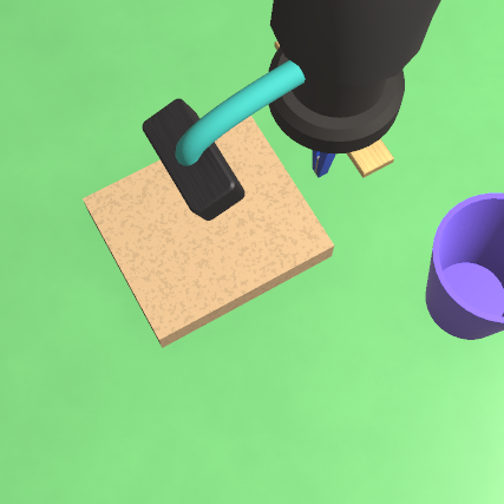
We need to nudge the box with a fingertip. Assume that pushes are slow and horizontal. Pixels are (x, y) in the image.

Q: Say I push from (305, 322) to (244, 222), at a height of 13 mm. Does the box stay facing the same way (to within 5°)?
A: No
